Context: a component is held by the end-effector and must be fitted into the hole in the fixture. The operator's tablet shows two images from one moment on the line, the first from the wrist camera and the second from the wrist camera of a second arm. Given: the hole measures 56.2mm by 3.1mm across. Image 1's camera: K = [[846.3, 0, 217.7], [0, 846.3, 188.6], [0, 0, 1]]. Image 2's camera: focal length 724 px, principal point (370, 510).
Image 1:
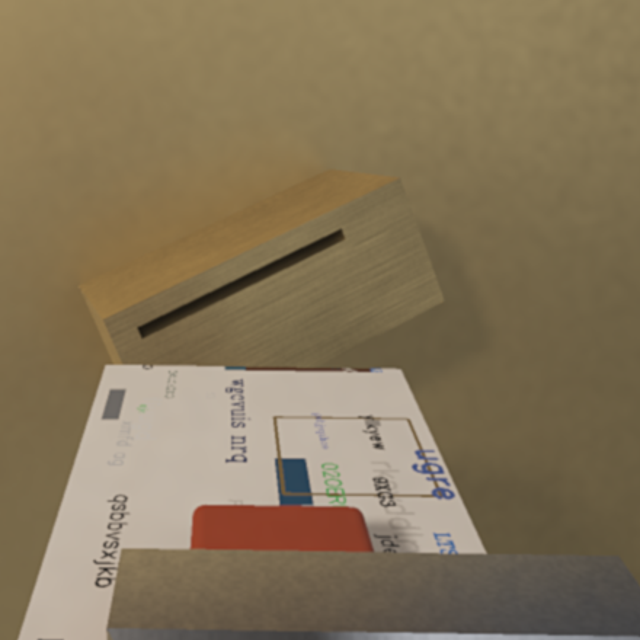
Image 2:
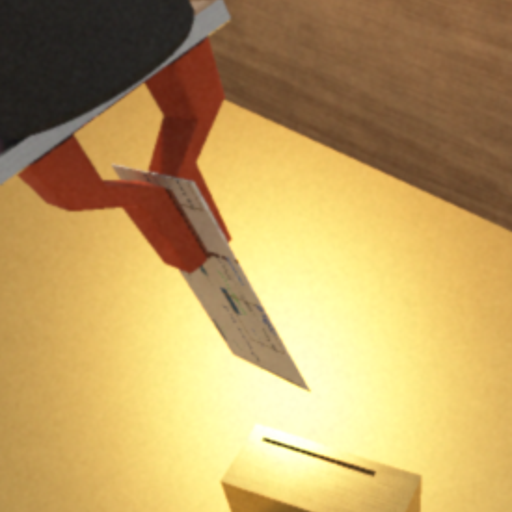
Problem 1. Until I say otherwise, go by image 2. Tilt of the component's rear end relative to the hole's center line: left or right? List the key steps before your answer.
Leading end at (270, 372)
50 mm back along its center line: (207, 268)
If it were straight, that would be at (248, 269)
The difference has a component of 42.0 px left
At about 2.91 px/mm, that's 42.0 / 2.91 = 14.4 mm
Its rear end leans asin(14.4 / 50) = 17° that way, so its leading end points right
=> Left

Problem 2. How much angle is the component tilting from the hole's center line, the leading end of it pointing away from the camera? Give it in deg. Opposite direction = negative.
-9

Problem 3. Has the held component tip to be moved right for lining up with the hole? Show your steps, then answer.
Leading end at (270, 372), hole at (317, 456)
Gap along the axis ≈ 48.1 mm
Pushed straight in, it lands at (285, 447)
Its miss has a component of 30.1 px left
Scale that way ≈ 2.21 px/mm
Offset = 30.1 / 2.21 = 13.6 mm
=> Yes

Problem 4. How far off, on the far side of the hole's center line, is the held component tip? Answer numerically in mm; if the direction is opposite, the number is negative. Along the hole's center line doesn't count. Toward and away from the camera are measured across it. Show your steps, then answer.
Image 2: leading end at (270, 372), hole at (317, 456)
Image 1: leading end at (253, 368), hole at (244, 282)
Let g be the gap along the axis, d the offset away from image 2's camera, and s the offset to the right in image 2
s ≈ -13.6 mm
In image 2 it looks 35.8 mm out along the axis: 0.62 g + 0.79 d + 0.03 s = 35.8
In image 1 it looks 9.0 mm out along the axis: 0.36 g - 0.93 d + 0.06 s = 9.0
Solving: g = 48.1 mm, d = 8.1 mm
=> 8.1

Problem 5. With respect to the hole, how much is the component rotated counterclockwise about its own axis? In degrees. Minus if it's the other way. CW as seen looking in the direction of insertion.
-22

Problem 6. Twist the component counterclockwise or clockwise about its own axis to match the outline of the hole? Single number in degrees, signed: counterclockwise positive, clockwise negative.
22
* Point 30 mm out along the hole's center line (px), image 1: (290, 307)
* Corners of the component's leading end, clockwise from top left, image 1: (113, 364), (392, 368), (392, 373), (113, 369)
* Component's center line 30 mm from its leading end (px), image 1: (259, 456)
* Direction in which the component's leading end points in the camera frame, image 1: [0.01, -0.23, 0.97]
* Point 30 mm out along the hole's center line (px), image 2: (310, 412)
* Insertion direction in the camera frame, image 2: [0.03, 0.55, 0.83]
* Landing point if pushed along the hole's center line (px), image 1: (187, 313)

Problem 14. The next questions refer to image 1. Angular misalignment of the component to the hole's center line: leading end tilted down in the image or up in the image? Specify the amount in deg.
Up, 9°

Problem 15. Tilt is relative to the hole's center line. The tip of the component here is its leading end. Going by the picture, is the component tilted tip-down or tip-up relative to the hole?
tip-up
